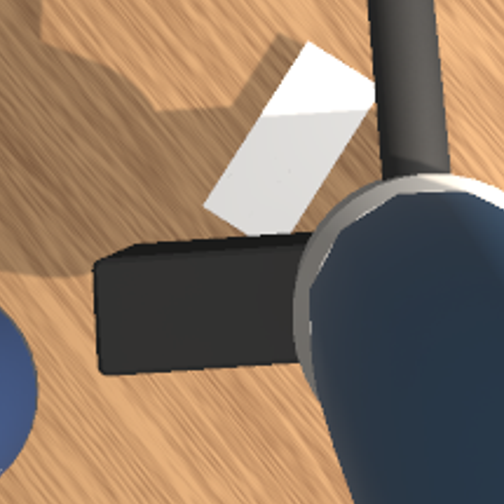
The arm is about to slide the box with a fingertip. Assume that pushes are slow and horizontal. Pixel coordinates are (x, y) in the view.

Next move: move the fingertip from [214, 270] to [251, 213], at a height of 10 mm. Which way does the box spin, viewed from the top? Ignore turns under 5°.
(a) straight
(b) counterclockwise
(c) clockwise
a

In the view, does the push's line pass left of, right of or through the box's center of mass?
Through it

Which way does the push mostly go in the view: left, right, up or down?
up
